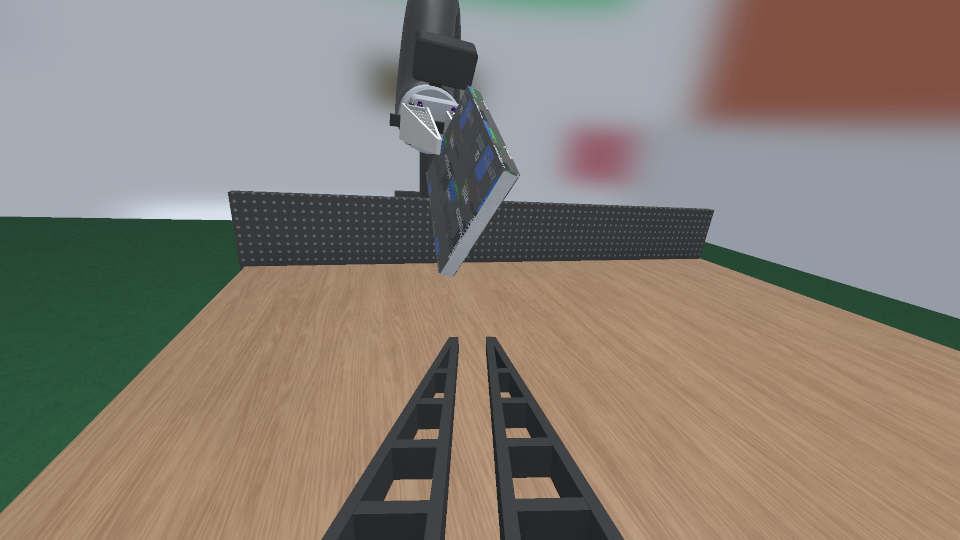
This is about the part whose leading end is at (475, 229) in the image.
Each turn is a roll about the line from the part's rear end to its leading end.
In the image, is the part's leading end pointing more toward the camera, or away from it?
Toward
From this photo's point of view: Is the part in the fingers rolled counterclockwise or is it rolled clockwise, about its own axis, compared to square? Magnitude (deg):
Clockwise, 15.6°
